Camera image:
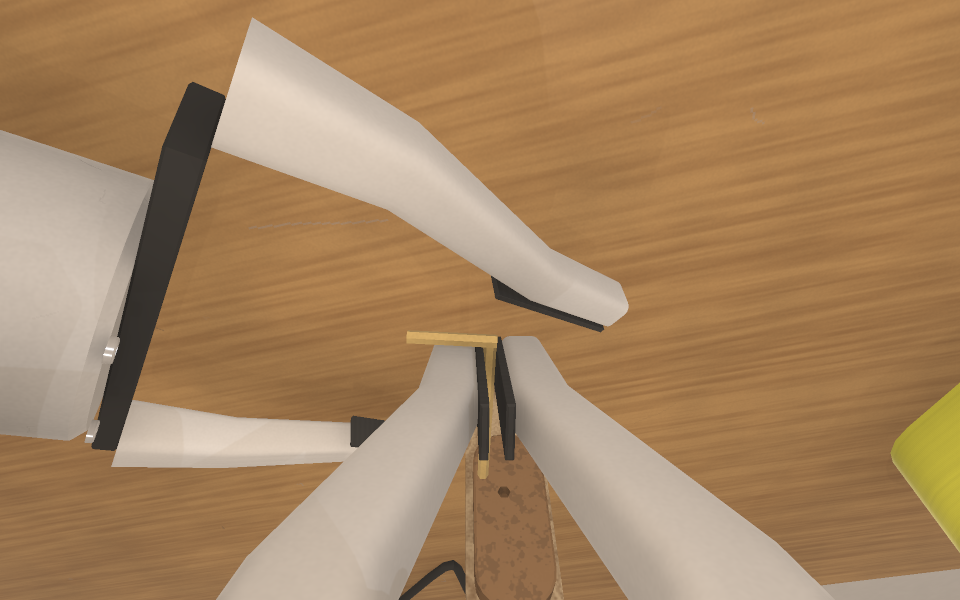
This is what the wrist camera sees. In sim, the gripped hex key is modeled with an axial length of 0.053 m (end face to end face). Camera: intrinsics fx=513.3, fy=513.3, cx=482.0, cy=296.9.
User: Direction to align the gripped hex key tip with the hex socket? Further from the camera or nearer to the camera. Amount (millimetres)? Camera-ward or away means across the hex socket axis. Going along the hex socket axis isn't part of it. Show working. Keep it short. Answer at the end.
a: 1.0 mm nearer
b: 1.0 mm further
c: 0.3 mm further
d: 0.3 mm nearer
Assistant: Leading end at (482, 475), hex socket at (503, 491)
Gap along the axis ≈ 6.0 mm
Pushed straight in, it lands at (482, 486)
Its miss has a component of 3.1 px further from the camera
Scale that way ≈ 3.19 px/mm
Offset = 3.1 / 3.19 = 1.0 mm
=> a
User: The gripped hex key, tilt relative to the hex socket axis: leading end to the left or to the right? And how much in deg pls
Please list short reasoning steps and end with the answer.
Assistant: Leading end at (482, 475)
50 mm back along its center line: (489, 347)
If it were straight, that would be at (489, 348)
The difference has a component of 0.3 px to the right
At about 4.53 px/mm, that's 0.3 / 4.53 = 0.1 mm
Its tail end leans asin(0.1 / 50) = 0° that way
=> 0°
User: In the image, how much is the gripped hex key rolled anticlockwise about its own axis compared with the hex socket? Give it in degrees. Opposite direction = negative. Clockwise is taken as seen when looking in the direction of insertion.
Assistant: -4
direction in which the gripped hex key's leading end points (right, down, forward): [-0.03, 0.78, 0.62]
